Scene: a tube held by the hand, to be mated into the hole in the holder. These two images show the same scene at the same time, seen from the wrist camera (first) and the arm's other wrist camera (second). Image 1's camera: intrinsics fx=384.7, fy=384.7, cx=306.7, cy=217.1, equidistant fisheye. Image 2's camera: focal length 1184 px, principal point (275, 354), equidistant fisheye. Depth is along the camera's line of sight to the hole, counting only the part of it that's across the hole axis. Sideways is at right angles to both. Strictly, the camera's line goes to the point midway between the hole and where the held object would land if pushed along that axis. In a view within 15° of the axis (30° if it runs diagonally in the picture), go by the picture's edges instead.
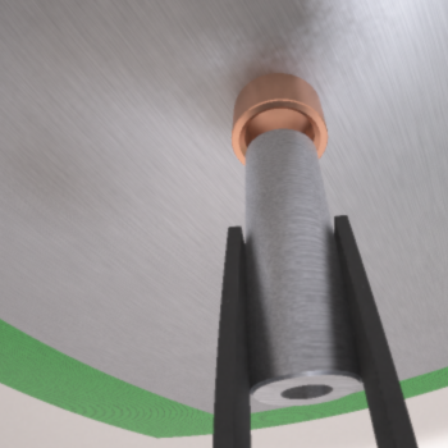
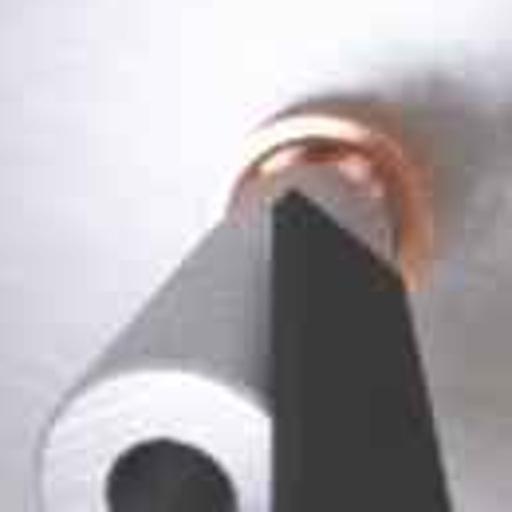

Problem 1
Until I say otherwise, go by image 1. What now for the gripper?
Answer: It's lined up and straight, so guide it straight in.
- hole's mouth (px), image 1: (280, 141)
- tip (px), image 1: (281, 158)
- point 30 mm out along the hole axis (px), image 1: (284, 200)
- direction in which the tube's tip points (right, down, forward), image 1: [-0.11, -0.74, 0.66]
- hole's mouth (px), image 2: (317, 229)
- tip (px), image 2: (308, 246)
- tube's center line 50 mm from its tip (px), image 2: (238, 374)
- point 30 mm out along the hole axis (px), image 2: (286, 287)
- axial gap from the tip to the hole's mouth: 9.7 mm
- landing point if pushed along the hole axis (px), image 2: (317, 229)
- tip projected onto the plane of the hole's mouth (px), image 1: (280, 141)
